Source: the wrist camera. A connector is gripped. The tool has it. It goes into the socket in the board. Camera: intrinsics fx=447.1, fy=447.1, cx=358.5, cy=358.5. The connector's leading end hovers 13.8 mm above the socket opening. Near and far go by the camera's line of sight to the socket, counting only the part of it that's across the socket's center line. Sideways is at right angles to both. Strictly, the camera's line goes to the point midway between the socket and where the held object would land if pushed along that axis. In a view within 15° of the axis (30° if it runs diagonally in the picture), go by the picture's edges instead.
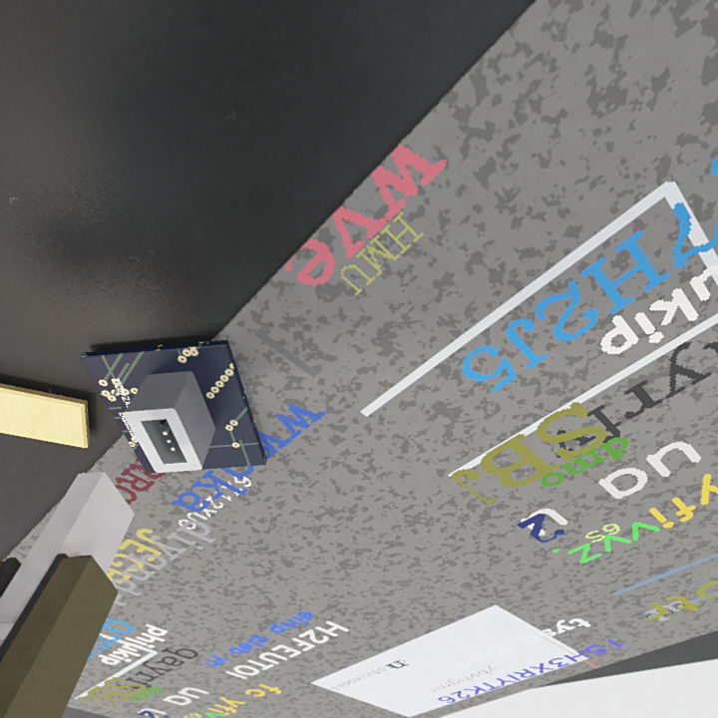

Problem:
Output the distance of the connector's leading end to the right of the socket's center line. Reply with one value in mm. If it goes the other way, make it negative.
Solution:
-5.4
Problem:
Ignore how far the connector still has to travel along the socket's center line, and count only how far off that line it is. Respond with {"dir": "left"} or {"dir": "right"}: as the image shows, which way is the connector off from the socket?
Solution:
{"dir": "left"}
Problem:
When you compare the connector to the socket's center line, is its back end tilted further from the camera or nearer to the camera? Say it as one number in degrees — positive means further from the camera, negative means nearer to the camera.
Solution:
0
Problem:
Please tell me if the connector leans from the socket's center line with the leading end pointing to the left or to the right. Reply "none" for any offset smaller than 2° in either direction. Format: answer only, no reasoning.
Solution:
none
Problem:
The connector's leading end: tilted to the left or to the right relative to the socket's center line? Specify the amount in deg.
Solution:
0°
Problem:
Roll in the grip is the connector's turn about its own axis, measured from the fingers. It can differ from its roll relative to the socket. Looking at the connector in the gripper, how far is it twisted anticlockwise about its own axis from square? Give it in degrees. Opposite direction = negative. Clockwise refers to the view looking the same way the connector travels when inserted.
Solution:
1
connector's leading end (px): [108, 493]
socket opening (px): [164, 442]
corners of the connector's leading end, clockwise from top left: [79, 472], [105, 470], [135, 512], [111, 514]
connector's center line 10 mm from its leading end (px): [82, 540]
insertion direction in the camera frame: [-0.01, -0.59, 0.81]
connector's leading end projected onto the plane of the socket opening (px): [136, 440]
